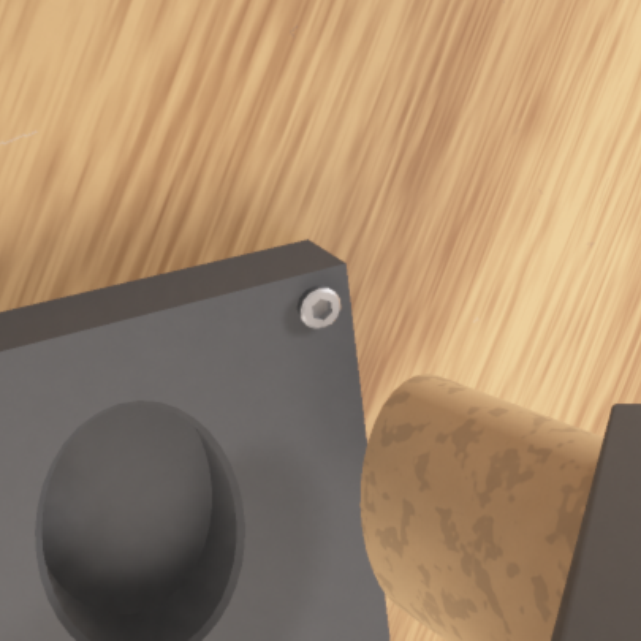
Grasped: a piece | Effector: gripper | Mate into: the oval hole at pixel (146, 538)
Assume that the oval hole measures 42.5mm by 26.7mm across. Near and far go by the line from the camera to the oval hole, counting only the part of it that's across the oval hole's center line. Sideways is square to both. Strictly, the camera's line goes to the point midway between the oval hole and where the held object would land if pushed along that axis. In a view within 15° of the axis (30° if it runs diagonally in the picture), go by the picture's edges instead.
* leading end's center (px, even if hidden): [423, 495]
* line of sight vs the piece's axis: 42 degrees
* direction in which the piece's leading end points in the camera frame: [-0.67, -0.14, 0.73]
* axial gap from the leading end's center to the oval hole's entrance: 17 mm
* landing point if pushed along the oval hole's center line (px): [374, 449]
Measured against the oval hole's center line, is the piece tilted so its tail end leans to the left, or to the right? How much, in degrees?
9 degrees right
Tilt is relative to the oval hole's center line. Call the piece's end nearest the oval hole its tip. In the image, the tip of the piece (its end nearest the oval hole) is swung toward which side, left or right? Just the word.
left
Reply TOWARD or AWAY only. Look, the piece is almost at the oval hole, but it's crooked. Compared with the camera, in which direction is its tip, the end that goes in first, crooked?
AWAY
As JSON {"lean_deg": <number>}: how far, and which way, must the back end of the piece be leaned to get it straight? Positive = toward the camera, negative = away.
{"lean_deg": -2}
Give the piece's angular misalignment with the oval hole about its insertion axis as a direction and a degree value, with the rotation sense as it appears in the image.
clockwise 2 deg
